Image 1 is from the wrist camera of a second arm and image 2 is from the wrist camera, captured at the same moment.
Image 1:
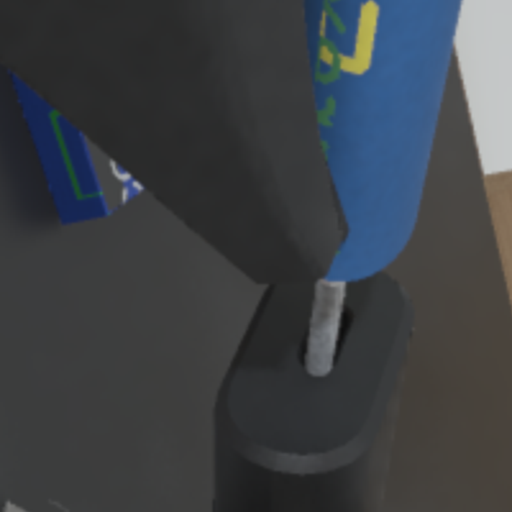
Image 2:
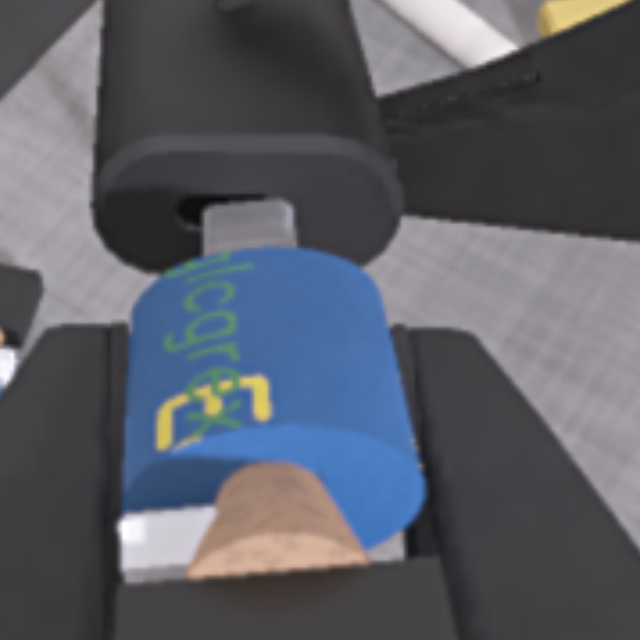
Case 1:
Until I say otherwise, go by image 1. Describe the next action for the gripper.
Swing the held part's tail end 2° left, pivoting on its tip. Turn it 8° clockwise, as seen from its tail end. Shift the held part 0.2 cm farther from the camera. Then push it straight in.

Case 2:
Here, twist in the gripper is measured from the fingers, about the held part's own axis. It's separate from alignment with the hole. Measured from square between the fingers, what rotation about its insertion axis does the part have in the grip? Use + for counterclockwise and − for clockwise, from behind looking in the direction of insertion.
8°

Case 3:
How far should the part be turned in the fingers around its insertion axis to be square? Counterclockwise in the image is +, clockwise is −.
-8°
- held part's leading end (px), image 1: (321, 347)
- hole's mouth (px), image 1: (325, 335)
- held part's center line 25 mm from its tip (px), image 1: (361, 90)
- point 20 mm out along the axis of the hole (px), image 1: (345, 139)
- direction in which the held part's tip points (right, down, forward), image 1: [-0.04, 0.70, 0.71]
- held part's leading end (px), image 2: (247, 213)
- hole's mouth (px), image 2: (226, 212)
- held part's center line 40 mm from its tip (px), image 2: (274, 528)
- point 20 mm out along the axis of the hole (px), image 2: (238, 354)
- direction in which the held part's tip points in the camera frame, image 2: [0.03, -0.38, 0.92]
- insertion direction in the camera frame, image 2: [0.01, -0.41, 0.91]
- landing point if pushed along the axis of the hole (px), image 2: (246, 212)
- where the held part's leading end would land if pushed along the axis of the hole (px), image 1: (321, 348)

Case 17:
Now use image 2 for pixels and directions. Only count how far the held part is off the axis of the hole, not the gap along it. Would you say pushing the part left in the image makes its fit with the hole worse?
No

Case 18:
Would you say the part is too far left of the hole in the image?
No
